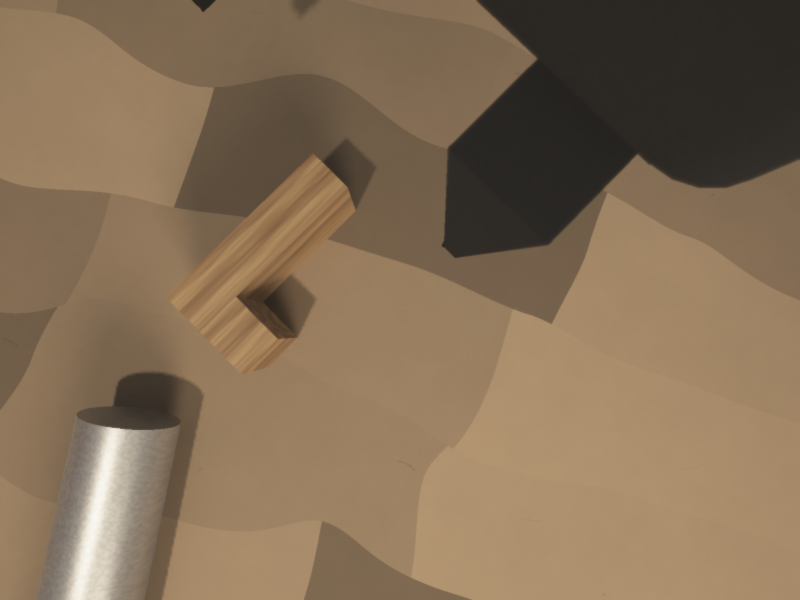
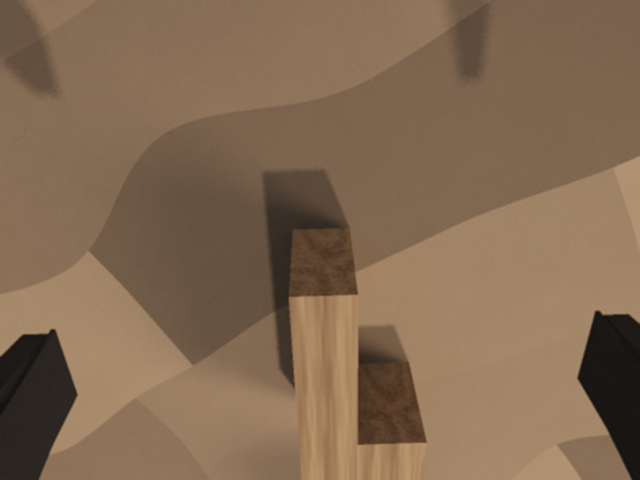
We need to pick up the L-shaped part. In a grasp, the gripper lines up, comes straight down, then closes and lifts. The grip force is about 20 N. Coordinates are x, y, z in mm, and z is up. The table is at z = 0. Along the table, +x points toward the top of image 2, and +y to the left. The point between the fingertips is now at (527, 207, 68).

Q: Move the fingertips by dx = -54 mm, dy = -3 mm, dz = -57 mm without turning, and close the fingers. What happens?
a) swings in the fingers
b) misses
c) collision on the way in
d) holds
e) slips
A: d

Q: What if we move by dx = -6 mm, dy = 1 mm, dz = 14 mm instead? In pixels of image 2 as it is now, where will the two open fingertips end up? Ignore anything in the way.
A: (39, 448) and (608, 429)
